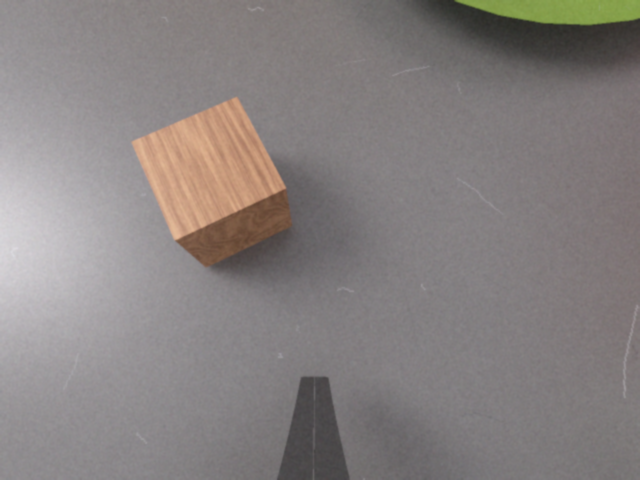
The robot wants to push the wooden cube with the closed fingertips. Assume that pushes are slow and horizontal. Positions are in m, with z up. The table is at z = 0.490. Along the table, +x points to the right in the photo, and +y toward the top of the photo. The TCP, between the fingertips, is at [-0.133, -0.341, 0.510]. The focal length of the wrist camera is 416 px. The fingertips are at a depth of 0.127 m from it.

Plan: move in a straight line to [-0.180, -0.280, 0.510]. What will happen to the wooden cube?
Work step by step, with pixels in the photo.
The push goes from [314, 382] to [180, 196].
In the photo, it goes mostly up.
The center of mass is at [220, 188].
The push's line passes left of the center of mass.
Pushing up, left of the center of mass, turns it clockwise.
Answer: It slides, and turns clockwise by about 40° (seen from above).

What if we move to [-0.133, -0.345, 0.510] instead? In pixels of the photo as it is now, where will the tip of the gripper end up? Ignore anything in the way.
[314, 397]

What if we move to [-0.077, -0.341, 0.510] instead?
[499, 382]
